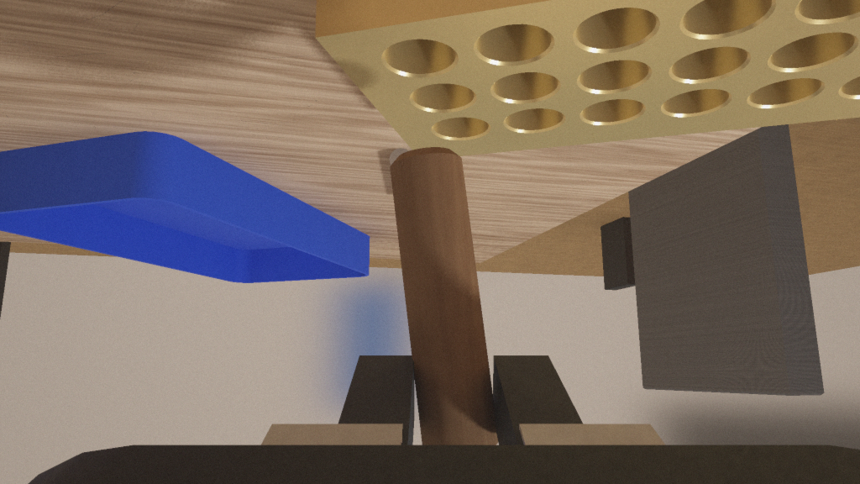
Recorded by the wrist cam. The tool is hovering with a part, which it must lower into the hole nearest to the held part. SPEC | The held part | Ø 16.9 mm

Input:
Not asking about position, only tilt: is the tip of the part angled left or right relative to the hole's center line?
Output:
Left
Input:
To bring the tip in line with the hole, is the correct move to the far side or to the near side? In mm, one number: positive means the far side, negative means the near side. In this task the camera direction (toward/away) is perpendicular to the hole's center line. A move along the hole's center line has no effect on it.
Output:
0
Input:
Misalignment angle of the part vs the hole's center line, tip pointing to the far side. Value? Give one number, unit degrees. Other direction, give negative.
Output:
-4
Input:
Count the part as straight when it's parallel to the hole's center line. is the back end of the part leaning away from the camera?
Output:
yes
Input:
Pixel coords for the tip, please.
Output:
(424, 155)
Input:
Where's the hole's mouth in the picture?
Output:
(419, 59)
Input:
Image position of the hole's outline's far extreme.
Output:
(420, 76)
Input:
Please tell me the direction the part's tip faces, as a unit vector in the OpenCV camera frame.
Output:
[-0.12, -0.98, 0.13]
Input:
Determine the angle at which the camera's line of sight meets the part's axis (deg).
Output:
75
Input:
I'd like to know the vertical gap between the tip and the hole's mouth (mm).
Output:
25
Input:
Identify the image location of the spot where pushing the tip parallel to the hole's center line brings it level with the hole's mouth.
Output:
(424, 59)
